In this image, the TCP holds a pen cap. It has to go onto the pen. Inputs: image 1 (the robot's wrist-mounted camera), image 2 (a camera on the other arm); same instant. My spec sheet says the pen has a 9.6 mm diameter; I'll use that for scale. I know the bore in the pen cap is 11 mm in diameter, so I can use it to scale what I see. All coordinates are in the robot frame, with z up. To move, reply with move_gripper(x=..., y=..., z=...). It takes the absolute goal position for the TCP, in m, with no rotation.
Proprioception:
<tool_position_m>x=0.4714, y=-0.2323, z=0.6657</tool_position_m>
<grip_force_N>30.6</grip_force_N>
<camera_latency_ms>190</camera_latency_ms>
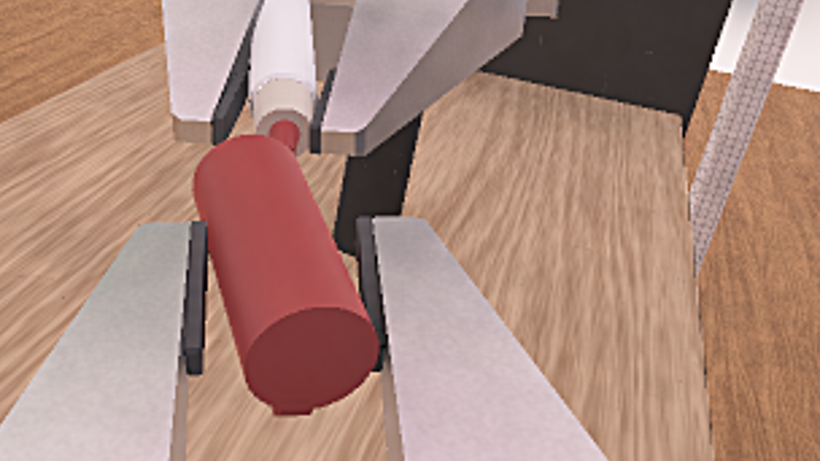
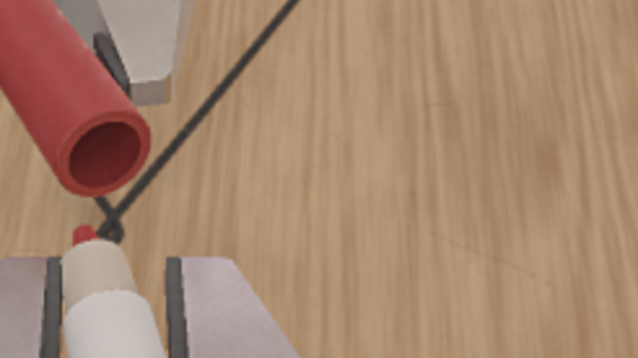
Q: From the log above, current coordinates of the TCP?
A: x=0.4714, y=-0.2323, z=0.6657

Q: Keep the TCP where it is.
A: move_gripper(x=0.4714, y=-0.2323, z=0.6657)
